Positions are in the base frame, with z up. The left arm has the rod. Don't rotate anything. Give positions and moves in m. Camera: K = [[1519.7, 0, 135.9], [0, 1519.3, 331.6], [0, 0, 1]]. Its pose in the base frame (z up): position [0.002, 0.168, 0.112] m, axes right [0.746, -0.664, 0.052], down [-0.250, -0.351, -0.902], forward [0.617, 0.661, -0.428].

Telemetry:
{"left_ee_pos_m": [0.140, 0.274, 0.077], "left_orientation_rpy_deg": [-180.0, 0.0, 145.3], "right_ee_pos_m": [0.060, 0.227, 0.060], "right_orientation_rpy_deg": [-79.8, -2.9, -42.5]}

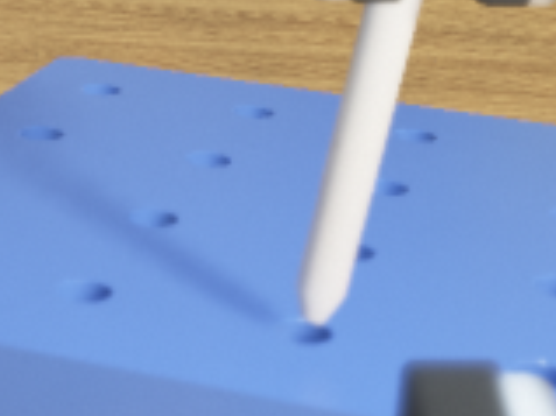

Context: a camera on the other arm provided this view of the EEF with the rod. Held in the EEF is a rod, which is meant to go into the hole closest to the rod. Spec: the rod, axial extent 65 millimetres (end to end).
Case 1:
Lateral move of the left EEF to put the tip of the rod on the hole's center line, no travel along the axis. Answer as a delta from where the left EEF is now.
[0.002, 0.003, 0.000]
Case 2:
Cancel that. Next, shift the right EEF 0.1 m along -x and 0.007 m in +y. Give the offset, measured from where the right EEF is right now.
[-0.100, 0.007, 0.000]
